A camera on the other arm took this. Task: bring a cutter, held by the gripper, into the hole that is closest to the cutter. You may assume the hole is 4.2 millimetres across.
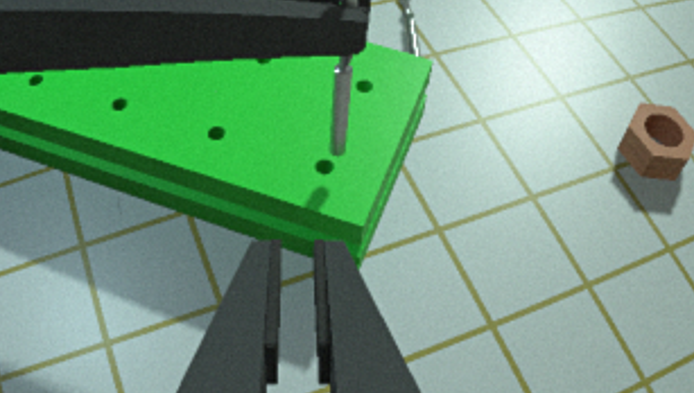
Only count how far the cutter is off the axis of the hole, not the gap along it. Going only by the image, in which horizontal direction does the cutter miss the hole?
Rightward
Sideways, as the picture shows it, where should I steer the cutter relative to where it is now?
Further left
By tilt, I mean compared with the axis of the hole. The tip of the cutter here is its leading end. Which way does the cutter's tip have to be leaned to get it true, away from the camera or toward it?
Away
